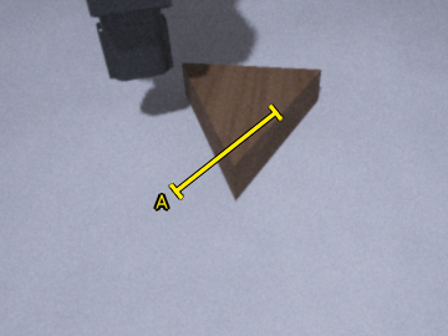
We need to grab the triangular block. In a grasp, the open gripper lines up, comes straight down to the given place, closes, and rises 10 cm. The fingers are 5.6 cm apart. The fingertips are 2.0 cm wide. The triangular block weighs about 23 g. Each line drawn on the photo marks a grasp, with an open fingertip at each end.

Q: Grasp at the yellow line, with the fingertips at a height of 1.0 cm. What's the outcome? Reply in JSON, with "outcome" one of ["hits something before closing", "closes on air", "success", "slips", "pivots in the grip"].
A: {"outcome": "hits something before closing"}
